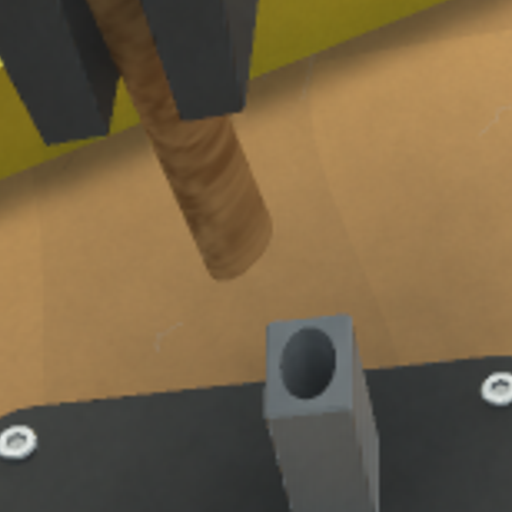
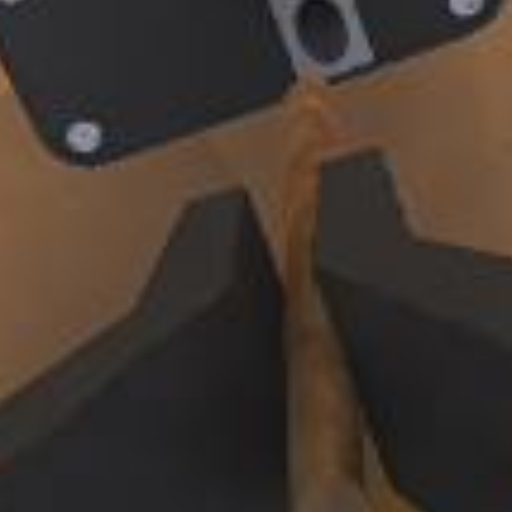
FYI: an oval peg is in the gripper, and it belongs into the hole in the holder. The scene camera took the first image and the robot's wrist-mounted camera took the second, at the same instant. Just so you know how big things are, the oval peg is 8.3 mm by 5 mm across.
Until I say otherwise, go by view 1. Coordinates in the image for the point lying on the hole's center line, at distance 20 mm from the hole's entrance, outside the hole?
(274, 227)
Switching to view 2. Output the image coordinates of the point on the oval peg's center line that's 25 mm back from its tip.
(315, 268)
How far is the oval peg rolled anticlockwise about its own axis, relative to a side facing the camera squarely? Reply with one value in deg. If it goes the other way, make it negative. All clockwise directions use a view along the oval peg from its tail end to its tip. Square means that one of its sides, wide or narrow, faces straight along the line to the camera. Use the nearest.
-12
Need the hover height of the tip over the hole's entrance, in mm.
17
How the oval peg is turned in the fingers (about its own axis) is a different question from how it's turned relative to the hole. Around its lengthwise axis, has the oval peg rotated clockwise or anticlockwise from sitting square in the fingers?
clockwise
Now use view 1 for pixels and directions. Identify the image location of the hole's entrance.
(308, 363)
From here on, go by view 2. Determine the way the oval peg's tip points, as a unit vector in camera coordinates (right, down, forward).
[0.01, -0.58, 0.81]
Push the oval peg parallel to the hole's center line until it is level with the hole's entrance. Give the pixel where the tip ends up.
(286, 34)
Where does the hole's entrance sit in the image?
(321, 30)
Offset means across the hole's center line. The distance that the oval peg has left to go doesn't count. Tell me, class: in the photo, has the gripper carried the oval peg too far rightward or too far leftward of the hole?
It has carried it too far leftward.
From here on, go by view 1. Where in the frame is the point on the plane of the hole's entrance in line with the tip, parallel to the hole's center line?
(270, 359)
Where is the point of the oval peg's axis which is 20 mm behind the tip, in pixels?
(176, 97)
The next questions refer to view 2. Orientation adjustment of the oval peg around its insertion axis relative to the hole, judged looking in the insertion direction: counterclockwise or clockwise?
counterclockwise
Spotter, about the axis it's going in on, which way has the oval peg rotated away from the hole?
Clockwise
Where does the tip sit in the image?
(307, 112)
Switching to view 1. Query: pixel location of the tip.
(240, 245)
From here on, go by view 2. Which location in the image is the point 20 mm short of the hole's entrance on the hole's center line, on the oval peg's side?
(351, 124)
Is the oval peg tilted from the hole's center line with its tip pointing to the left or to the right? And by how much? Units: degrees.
6 degrees right
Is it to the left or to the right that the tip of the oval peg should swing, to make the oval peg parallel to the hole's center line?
left
